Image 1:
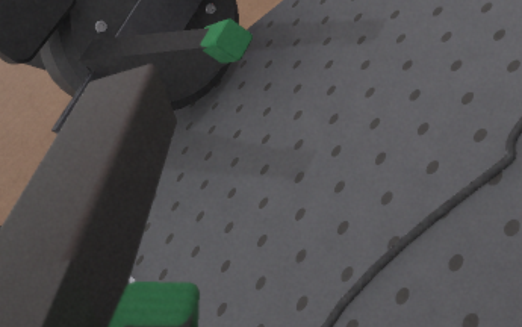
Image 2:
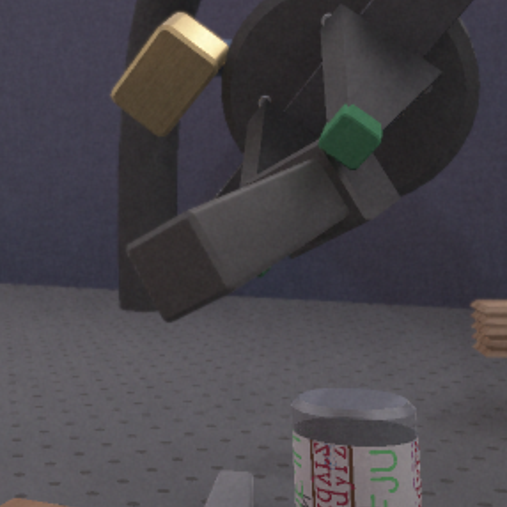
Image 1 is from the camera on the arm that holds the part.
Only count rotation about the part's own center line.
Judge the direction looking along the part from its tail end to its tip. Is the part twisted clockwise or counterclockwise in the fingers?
counterclockwise
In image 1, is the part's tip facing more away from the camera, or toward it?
away
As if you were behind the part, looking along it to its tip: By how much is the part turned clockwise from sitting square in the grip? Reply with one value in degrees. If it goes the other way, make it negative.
-20
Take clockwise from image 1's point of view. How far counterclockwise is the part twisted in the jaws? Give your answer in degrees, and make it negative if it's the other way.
20
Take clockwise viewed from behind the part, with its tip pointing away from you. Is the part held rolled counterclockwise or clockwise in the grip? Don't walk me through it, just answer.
counterclockwise
